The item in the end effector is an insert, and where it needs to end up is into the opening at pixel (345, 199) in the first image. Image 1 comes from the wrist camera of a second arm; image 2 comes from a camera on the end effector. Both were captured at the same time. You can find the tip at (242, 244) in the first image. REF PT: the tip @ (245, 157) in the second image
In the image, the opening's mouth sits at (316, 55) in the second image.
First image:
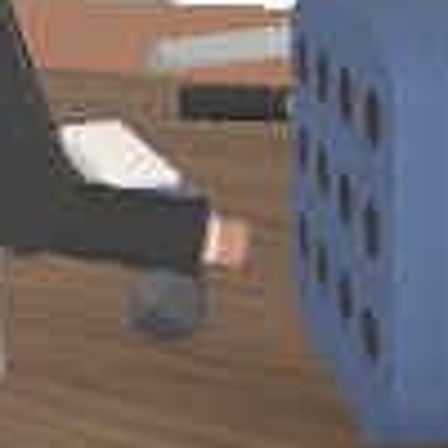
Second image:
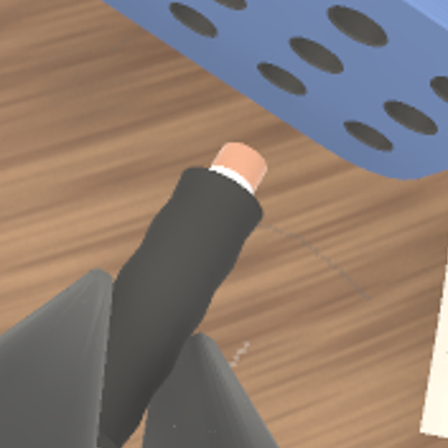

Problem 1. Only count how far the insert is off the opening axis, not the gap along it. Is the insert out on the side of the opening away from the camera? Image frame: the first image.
Yes
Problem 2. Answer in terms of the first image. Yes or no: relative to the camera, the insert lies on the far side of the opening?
Yes
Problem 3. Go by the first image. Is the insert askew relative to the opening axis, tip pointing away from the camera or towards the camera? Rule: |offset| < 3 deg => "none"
none
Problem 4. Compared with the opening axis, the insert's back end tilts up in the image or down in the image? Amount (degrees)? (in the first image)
up, 12.4 deg
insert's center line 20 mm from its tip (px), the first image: (107, 223)
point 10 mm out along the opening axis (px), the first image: (276, 203)
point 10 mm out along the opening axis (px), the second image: (278, 118)
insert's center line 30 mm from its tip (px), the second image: (129, 346)
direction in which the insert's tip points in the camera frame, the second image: [0.48, -0.66, 0.58]
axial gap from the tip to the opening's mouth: 15 mm
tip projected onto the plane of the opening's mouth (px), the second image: (300, 64)
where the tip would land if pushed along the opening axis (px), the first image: (344, 238)
